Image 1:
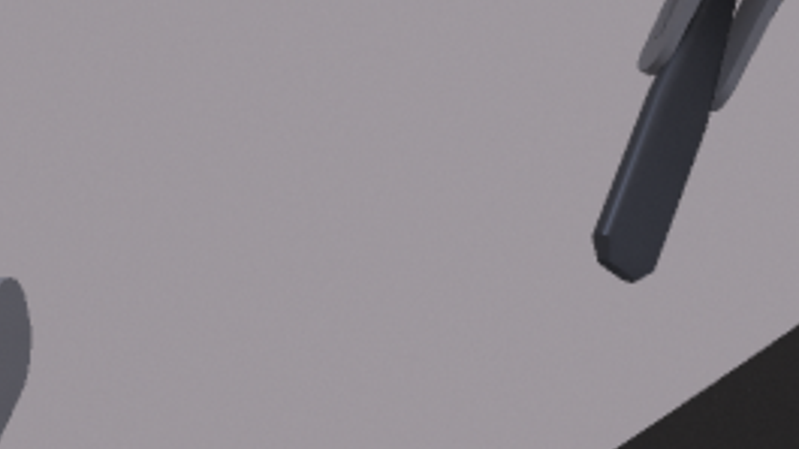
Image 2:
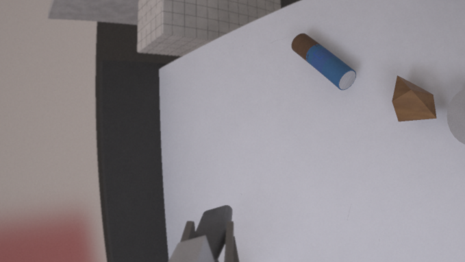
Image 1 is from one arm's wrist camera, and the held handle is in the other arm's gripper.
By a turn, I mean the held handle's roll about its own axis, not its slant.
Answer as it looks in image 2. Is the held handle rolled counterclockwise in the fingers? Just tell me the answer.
yes

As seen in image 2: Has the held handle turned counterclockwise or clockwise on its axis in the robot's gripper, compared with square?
counterclockwise
